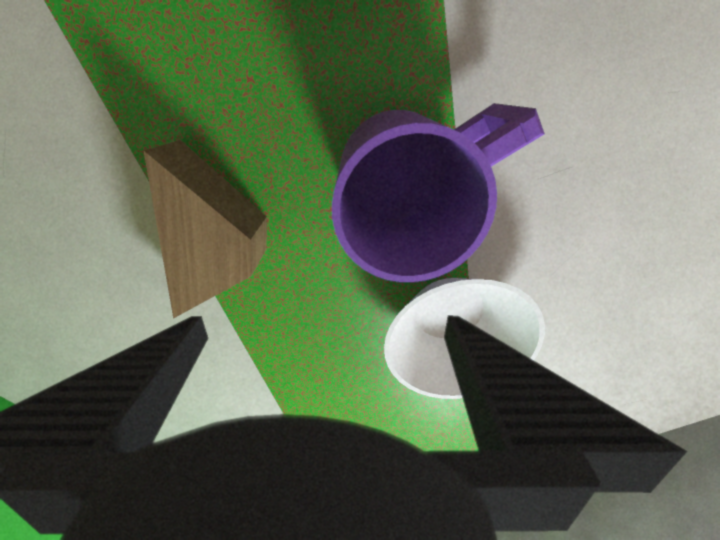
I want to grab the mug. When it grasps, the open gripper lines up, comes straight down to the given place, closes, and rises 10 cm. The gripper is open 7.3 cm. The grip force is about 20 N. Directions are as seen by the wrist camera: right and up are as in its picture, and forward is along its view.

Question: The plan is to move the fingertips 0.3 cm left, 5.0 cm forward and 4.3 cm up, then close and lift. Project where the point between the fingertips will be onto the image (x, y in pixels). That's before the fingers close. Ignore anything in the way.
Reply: (331, 214)

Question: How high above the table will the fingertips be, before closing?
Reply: 7.5 cm

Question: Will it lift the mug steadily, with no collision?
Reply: Yes
